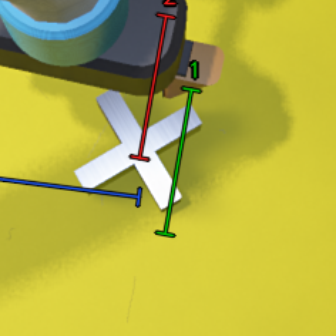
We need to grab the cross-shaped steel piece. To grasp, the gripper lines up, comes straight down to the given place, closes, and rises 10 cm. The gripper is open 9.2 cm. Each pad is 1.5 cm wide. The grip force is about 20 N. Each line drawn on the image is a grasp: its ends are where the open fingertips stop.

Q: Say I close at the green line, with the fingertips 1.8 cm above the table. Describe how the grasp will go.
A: It's held firmly, and lifts cleanly.
